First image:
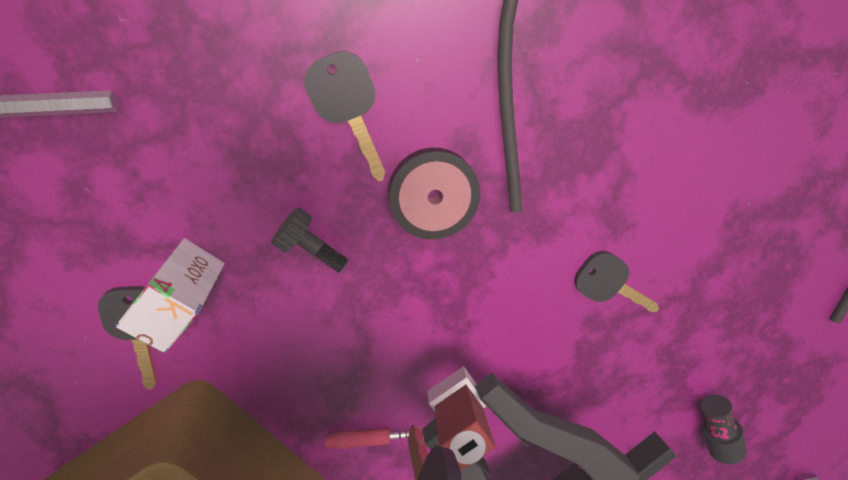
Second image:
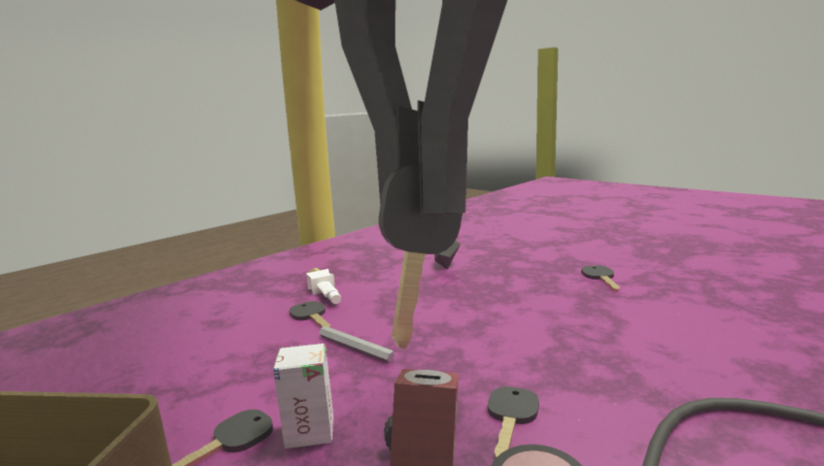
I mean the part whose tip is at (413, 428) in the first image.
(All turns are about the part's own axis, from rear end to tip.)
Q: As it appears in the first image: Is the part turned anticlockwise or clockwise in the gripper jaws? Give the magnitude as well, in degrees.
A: Clockwise, 21 degrees

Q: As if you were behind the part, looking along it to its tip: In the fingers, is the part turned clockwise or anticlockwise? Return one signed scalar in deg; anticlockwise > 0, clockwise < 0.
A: -21

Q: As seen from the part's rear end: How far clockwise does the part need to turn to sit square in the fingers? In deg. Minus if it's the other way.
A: -21

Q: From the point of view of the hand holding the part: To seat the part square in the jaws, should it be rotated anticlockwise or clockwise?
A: Anticlockwise
